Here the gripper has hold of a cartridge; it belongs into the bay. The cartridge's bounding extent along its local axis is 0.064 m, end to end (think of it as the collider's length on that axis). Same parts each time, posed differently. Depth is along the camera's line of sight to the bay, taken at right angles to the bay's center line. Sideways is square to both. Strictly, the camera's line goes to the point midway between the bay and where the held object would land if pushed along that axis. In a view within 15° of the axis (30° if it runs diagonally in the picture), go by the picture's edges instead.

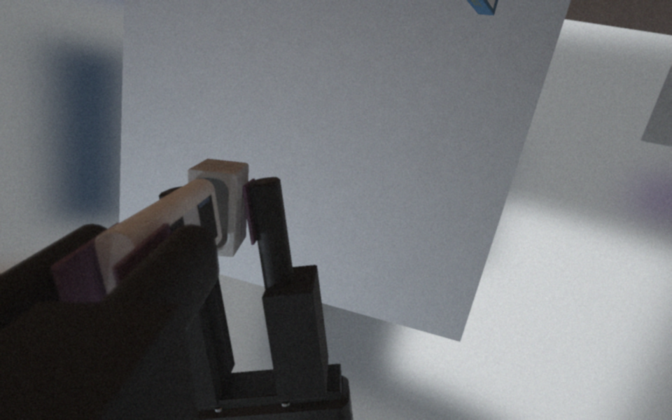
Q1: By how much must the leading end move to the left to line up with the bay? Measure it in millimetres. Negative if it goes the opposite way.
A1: -2.1

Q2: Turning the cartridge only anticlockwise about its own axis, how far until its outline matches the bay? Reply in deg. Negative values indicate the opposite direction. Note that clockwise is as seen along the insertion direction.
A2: -10
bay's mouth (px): (211, 214)

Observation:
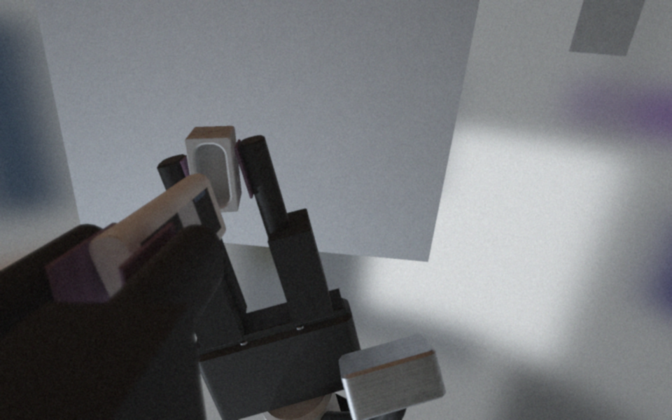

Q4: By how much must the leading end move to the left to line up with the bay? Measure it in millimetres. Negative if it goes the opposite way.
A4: 1.9

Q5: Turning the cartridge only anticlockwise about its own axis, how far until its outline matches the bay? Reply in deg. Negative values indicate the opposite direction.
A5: -13
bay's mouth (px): (212, 177)

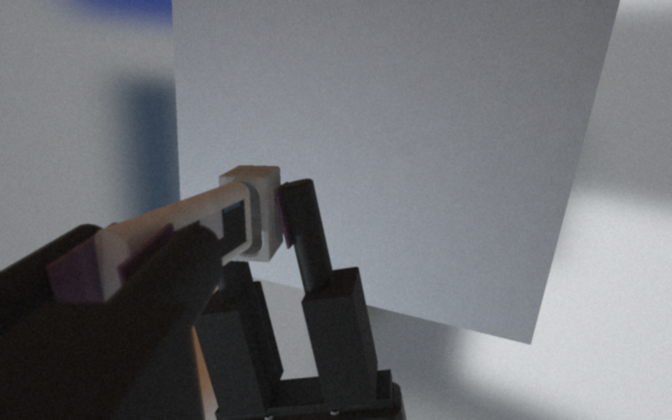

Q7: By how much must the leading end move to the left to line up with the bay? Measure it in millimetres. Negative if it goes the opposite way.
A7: -1.5

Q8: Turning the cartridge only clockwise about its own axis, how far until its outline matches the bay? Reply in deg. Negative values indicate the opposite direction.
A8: 0
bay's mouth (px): (244, 220)

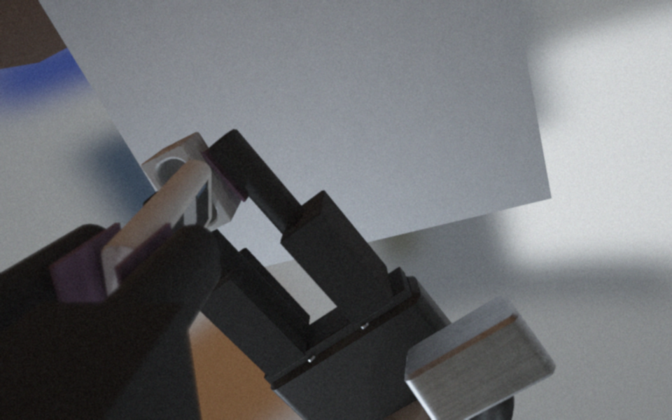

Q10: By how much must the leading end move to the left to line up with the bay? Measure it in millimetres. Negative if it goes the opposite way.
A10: 4.8

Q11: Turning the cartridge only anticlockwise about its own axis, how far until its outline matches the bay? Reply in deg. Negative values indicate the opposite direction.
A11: 33
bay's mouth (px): (187, 194)

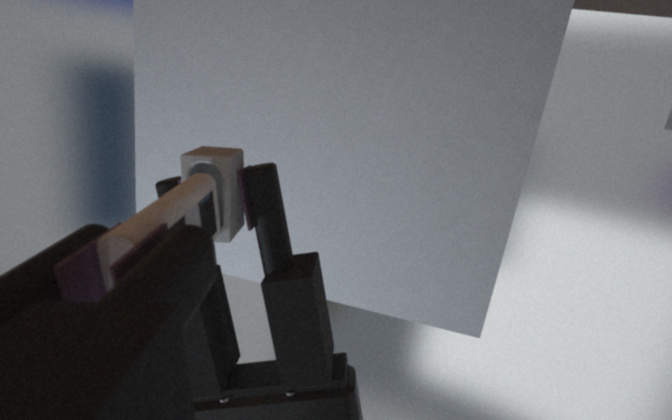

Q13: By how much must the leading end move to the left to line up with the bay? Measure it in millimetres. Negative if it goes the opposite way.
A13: 0.2

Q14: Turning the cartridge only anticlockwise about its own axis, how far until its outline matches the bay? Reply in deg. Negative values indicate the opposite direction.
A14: -3
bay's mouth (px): (205, 200)

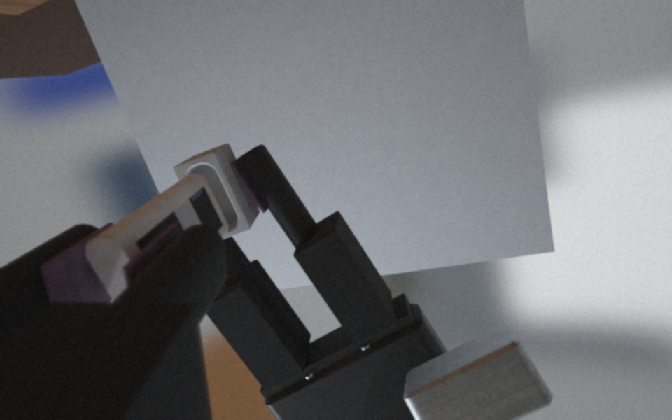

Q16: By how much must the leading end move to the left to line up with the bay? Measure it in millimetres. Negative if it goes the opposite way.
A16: 0.1

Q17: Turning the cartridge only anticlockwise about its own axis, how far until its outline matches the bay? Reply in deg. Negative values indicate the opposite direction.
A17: 0
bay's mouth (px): (212, 199)

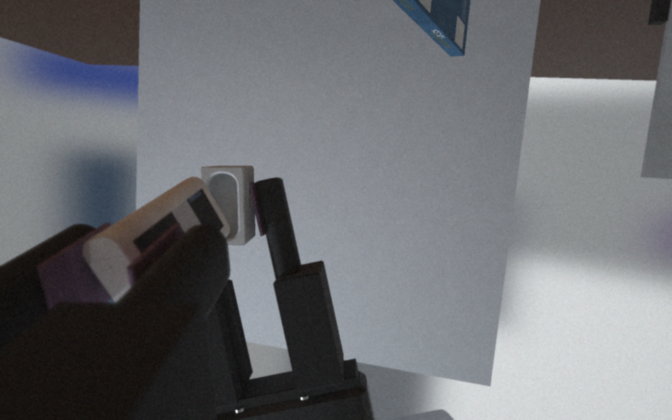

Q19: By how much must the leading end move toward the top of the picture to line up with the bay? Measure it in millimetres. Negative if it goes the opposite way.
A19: -2.0

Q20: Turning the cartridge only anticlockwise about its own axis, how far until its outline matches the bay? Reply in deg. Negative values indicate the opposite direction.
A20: -25
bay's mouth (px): (222, 206)

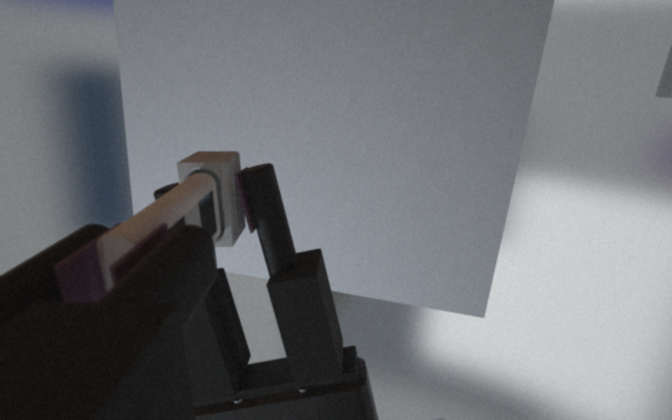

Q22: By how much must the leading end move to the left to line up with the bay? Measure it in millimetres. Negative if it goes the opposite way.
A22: 0.0

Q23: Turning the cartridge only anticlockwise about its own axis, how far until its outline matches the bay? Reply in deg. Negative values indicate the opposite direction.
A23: 0
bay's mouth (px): (205, 206)
